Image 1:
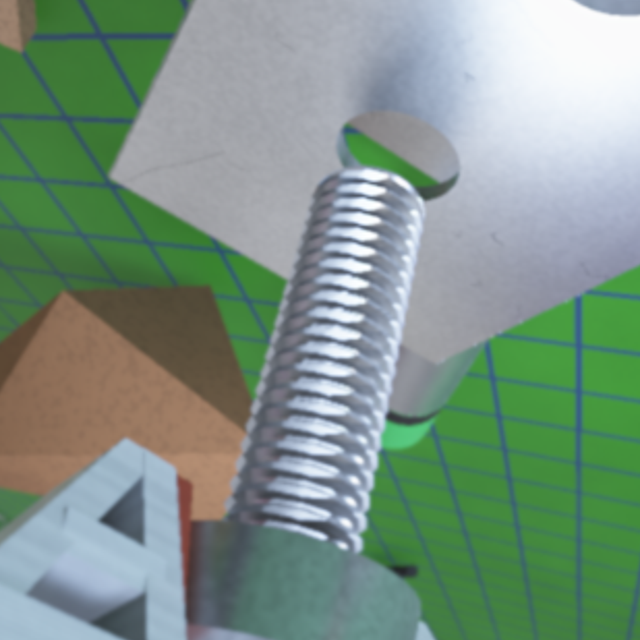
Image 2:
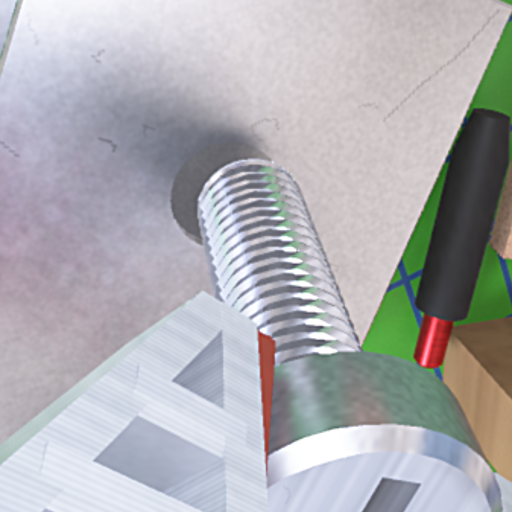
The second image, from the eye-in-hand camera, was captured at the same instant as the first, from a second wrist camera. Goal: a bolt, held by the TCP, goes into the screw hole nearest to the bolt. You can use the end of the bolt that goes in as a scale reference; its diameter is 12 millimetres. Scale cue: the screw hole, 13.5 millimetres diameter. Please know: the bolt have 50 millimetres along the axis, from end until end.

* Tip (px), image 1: (367, 205)
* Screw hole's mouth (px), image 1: (397, 159)
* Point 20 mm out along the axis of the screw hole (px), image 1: (337, 316)
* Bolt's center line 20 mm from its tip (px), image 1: (330, 363)
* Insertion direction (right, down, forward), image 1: [0.34, -0.87, 0.37]
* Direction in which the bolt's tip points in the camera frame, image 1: [0.23, -0.84, 0.49]
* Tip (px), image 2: (250, 204)
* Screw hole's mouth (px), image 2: (227, 196)
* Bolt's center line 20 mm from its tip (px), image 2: (279, 306)
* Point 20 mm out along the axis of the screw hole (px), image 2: (274, 269)
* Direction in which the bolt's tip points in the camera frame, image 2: [-0.24, -0.54, 0.81]
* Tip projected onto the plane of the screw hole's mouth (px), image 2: (237, 185)
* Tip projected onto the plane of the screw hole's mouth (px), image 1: (383, 163)

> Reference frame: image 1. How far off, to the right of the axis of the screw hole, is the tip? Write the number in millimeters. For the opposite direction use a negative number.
-1.1

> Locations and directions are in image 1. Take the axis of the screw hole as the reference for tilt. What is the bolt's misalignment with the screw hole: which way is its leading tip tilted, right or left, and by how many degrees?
Left, 6 degrees

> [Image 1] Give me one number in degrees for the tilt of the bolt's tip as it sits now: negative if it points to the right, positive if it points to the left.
+6°

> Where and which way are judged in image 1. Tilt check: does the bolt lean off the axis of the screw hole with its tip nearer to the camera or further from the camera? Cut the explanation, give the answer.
Further

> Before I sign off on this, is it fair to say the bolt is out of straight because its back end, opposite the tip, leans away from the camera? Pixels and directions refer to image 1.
No

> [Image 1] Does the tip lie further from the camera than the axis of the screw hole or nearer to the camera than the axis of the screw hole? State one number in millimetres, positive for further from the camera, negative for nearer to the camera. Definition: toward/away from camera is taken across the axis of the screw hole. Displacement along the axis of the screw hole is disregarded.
+1.4
